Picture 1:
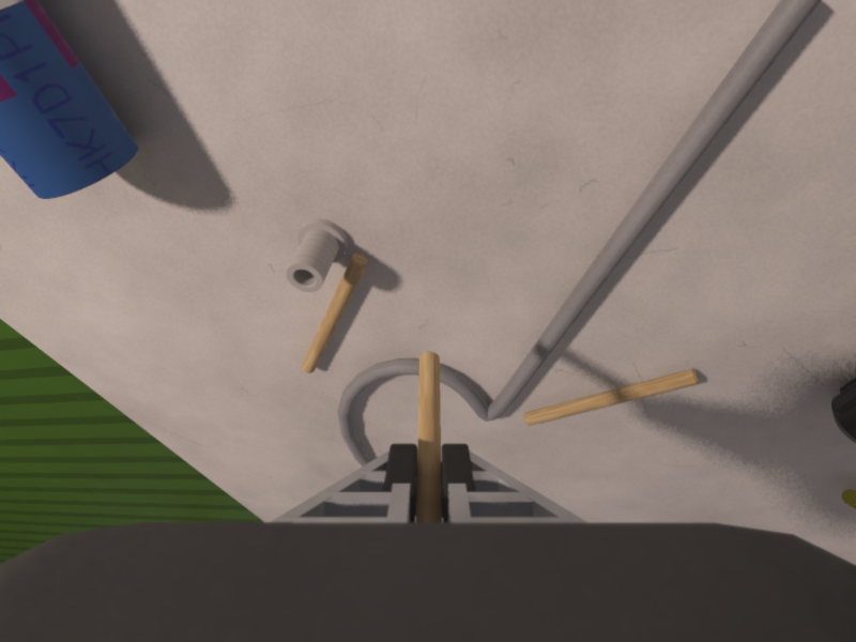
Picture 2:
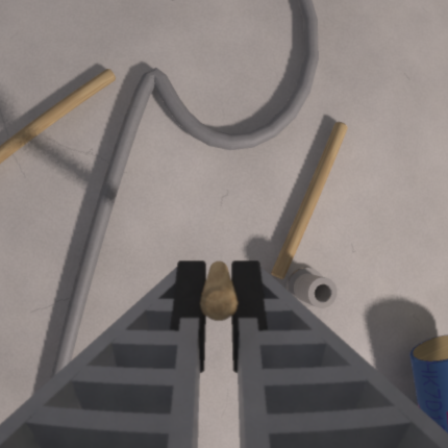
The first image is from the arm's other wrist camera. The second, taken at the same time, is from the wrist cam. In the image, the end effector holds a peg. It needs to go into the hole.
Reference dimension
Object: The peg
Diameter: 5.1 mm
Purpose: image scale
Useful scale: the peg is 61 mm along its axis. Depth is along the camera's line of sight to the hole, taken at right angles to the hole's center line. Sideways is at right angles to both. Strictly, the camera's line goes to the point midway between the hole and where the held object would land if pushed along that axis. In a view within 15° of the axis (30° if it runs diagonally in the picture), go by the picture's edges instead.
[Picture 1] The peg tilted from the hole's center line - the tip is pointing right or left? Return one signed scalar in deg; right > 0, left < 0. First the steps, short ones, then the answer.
Tip at [429, 356]
30 mm back along its center line: [429, 463]
If it were straight, that would be at [408, 462]
The difference has a component of 19.7 px right
At about 4.61 px/mm, that's 19.7 / 4.61 = 4.3 mm
Its rear end leans asin(4.3 / 30) = 8° that way, so its tip points left
So: -8
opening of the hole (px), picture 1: [304, 278]
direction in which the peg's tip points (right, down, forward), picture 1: [0.00, -0.72, 0.70]
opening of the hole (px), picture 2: [322, 292]
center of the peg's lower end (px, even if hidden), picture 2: [218, 270]
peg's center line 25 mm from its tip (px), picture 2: [218, 279]
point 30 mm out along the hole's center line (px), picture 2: [364, 306]
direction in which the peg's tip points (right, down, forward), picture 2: [0.00, 0.01, 1.00]
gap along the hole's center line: 14.1 mm
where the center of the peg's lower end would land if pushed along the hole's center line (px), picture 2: [211, 266]
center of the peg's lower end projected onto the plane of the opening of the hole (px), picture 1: [437, 317]
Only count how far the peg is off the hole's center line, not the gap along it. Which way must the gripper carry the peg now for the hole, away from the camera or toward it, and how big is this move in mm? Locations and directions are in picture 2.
Away from the camera, 36.9 mm.
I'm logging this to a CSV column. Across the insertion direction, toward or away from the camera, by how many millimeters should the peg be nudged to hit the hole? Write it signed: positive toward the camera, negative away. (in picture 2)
-36.9
